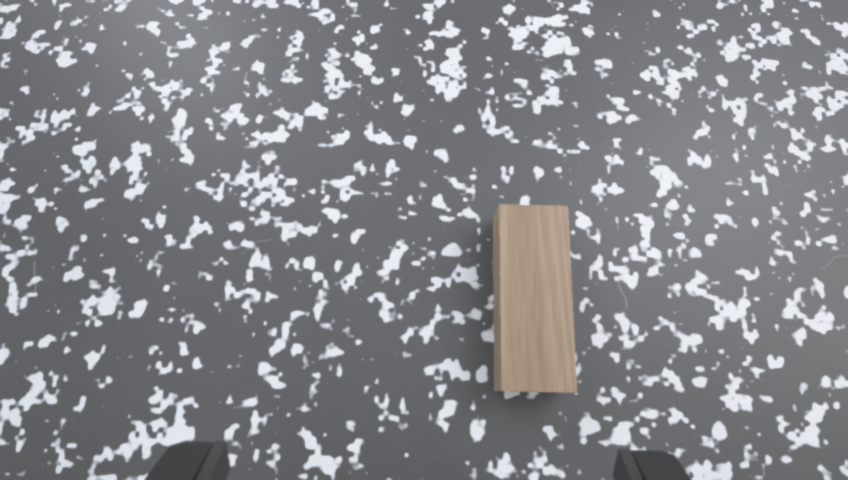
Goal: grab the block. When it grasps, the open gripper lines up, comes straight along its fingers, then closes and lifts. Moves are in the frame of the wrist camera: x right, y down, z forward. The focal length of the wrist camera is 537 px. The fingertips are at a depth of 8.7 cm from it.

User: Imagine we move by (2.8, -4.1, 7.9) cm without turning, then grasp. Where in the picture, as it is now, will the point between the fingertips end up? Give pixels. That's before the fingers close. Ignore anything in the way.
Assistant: (512, 221)

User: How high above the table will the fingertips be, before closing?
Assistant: 0.6 cm

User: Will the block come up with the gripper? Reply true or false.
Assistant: true
